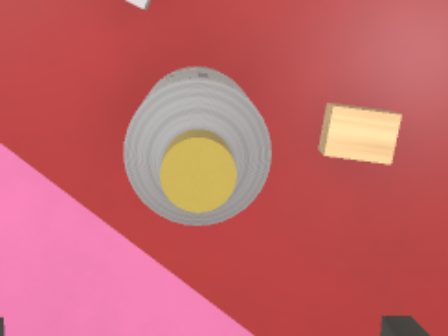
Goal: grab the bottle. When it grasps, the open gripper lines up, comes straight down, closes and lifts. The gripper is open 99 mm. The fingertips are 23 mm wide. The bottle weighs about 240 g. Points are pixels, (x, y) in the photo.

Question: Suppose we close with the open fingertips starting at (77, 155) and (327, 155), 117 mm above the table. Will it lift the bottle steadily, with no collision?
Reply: Yes.
